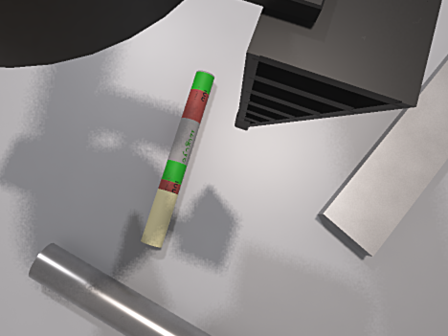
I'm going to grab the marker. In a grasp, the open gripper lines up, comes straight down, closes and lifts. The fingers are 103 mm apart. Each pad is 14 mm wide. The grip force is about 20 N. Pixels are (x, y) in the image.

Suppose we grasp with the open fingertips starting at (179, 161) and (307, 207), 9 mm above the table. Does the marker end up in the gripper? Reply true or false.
false
